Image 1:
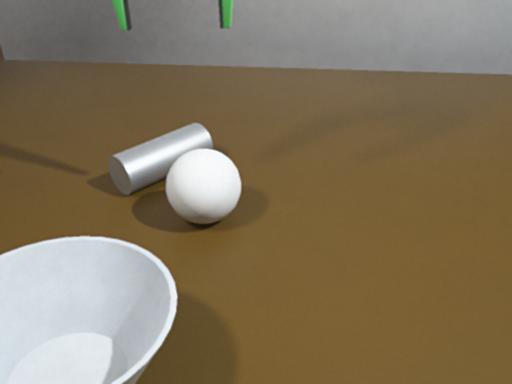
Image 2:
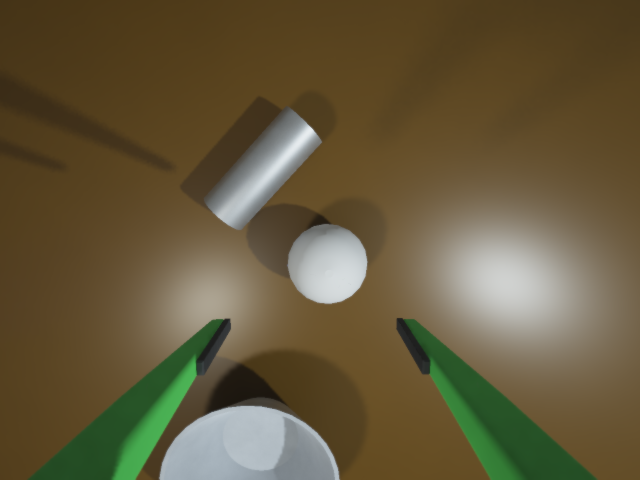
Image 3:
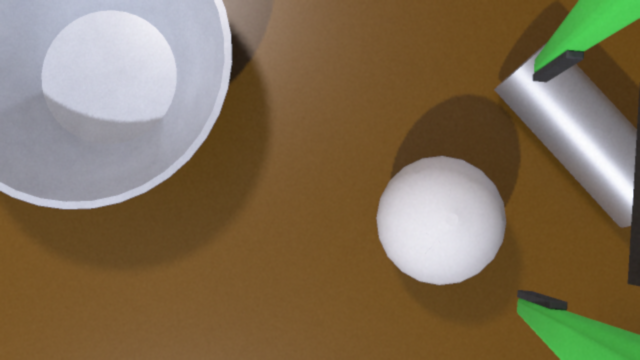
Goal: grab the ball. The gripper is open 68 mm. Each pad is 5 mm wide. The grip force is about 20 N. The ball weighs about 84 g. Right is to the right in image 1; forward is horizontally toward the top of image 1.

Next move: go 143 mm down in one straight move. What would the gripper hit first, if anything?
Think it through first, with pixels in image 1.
Path of the gripper's tip: [175, 28] to [193, 189]
Height above the table: 167 mm to 24 mm
After 115 mm, a finger hits the ball at [230, 162].
Answer: The ball
